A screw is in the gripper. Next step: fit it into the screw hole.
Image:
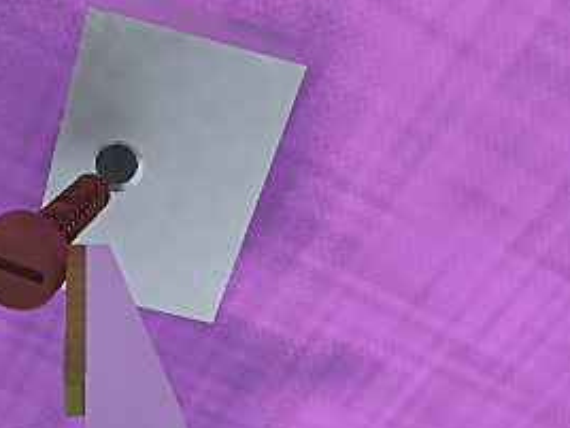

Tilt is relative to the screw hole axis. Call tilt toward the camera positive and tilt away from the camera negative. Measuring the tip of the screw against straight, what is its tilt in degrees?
-5°
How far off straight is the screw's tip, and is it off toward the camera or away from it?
5°, away from the camera
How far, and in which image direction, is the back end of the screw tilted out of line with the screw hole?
15° to the left
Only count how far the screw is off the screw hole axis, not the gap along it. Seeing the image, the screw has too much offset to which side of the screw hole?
The left
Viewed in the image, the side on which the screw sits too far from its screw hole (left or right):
Left
